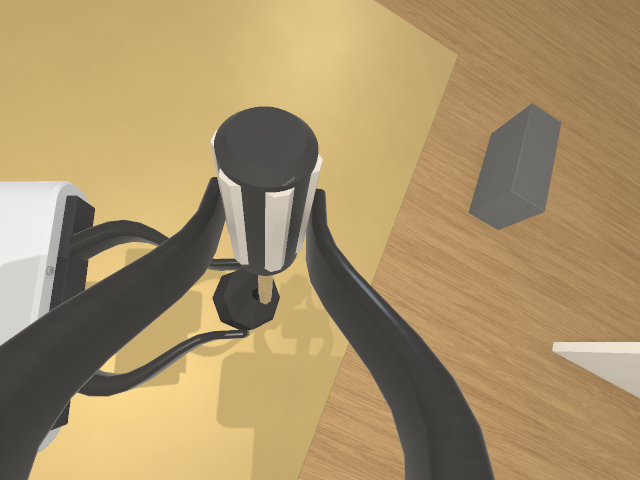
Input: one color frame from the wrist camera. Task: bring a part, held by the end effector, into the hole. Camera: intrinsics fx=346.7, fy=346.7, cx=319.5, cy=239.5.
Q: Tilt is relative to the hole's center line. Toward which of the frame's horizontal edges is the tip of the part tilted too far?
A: Toward the bottom edge
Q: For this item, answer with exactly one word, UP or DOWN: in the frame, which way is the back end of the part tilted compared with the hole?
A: UP
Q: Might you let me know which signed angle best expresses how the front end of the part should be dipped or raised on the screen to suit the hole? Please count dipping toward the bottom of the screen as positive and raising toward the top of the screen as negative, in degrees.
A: -17.0°
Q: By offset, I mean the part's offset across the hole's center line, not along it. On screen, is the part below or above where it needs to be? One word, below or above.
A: below
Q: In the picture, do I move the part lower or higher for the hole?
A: Move it higher in the picture.
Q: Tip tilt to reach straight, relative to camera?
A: 29.7° toward the camera.
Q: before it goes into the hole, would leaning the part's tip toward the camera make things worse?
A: no
